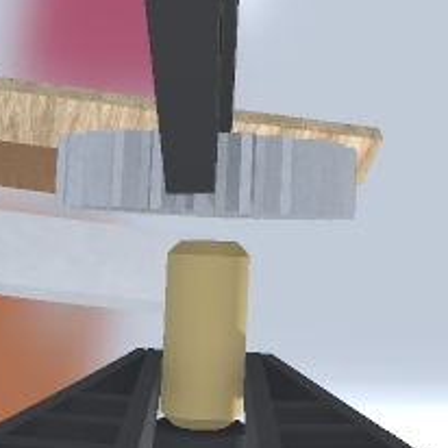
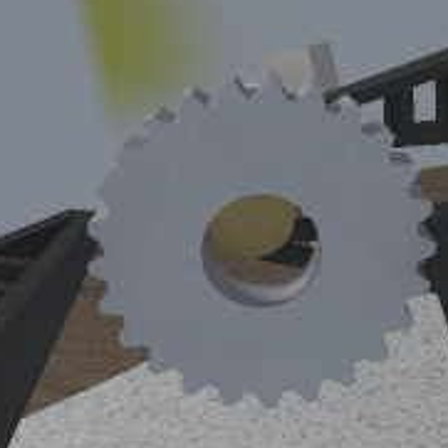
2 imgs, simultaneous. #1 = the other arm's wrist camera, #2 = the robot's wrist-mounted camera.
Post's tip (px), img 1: (209, 241)
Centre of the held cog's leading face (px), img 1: (204, 214)
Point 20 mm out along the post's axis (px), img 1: (214, 102)
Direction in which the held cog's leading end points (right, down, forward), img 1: [-0.05, 0.98, -0.18]
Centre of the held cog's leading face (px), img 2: (261, 232)
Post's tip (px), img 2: (251, 219)
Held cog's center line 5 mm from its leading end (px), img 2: (261, 242)
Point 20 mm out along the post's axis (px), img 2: (251, 261)
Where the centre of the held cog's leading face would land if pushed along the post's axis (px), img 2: (261, 225)
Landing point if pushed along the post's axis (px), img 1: (203, 241)
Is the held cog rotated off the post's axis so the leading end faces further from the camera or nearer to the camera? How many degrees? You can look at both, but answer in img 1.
Nearer, 0.7°
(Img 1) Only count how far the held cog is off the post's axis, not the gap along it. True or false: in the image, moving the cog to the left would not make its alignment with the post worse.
False
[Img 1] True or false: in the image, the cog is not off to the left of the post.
False
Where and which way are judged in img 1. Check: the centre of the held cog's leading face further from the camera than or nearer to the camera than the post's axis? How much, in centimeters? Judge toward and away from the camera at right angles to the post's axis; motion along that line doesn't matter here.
Nearer, 0.1 cm
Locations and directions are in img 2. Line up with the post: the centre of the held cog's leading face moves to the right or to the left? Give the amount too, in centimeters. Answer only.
Left, 0.1 cm
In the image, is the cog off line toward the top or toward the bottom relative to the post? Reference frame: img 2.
Toward the bottom
